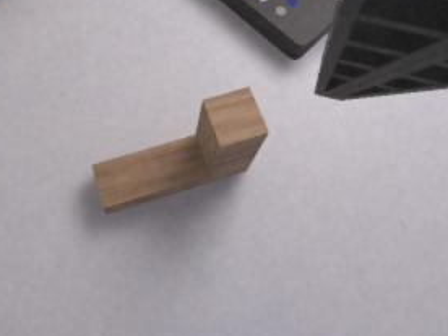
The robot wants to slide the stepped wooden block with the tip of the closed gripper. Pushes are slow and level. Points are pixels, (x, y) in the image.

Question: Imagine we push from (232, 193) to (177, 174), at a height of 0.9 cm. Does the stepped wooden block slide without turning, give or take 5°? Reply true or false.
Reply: false
